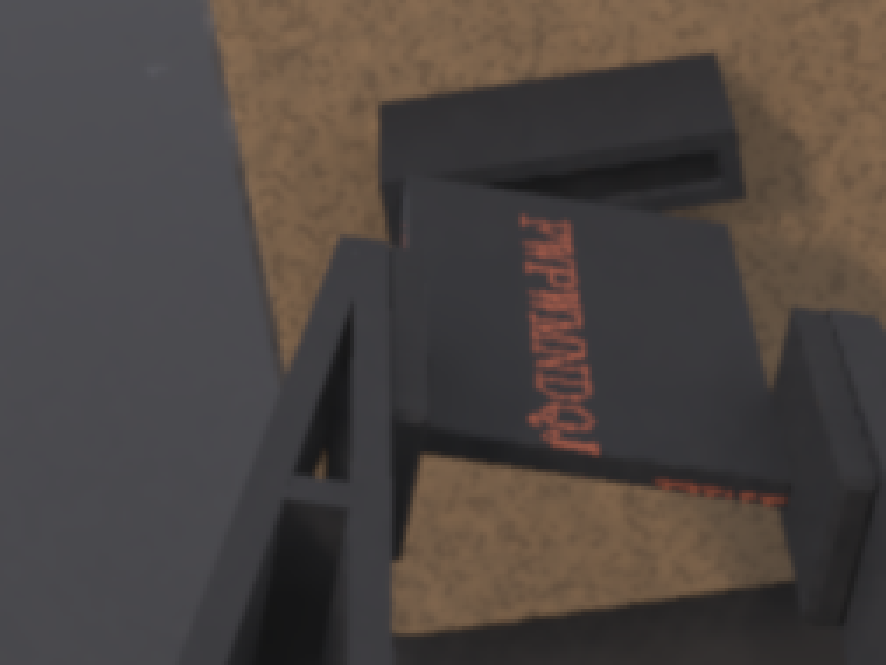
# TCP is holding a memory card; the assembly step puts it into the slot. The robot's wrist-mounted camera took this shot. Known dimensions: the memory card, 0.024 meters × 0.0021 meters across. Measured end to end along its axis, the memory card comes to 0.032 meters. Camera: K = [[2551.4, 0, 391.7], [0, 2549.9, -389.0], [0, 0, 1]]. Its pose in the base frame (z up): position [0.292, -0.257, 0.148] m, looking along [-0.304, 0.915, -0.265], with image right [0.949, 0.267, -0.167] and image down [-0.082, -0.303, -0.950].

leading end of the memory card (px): (565, 211)
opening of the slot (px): (562, 191)
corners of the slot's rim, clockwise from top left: (405, 201), (717, 153), (721, 182), (410, 229)
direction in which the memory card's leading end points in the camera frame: [0.00, -0.27, 0.96]
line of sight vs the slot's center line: 29°
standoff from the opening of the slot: 8.8 mm
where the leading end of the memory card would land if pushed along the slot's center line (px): (557, 154)
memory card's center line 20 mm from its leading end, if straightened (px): (585, 360)
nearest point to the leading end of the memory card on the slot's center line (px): (570, 249)

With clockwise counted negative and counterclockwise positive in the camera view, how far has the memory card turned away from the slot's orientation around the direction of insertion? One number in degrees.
-19°

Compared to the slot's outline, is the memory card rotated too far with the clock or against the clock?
with

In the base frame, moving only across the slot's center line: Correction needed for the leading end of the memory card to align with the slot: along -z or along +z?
-z

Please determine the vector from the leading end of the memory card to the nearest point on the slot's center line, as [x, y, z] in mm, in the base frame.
[-0.1, 0.0, -3.2]

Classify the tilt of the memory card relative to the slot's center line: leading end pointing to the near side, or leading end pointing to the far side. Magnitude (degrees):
0°

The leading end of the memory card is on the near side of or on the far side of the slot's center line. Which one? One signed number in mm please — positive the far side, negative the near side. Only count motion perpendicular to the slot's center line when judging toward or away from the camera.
-3.2

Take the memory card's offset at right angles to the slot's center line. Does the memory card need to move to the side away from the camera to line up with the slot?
Yes

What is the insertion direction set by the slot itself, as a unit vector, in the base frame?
[-0.27, 0.96, 0.00]
